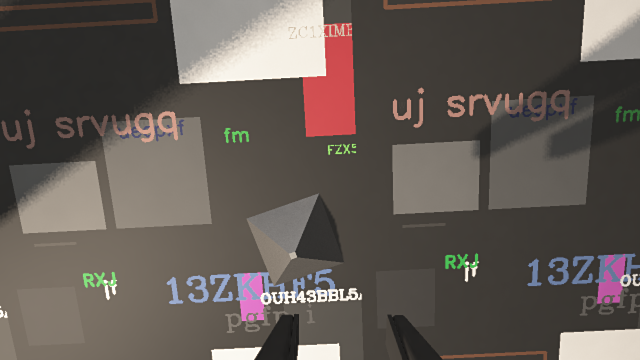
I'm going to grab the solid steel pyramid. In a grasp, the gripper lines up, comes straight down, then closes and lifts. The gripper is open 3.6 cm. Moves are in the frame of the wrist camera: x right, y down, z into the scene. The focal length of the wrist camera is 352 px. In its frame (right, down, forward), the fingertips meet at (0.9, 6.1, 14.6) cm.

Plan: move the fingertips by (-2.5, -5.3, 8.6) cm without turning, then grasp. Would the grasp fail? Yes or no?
Yes

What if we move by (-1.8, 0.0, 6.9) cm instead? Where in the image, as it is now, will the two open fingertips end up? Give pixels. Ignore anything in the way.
(275, 281) and (334, 281)

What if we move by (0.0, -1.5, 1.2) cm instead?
(300, 282) and (380, 283)

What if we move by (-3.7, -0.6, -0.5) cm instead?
(205, 320) and (296, 320)

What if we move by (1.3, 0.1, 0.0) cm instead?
(329, 330) and (416, 331)

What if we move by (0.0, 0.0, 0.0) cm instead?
(298, 328) and (385, 329)

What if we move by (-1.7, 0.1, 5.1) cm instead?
(274, 291) and (338, 291)
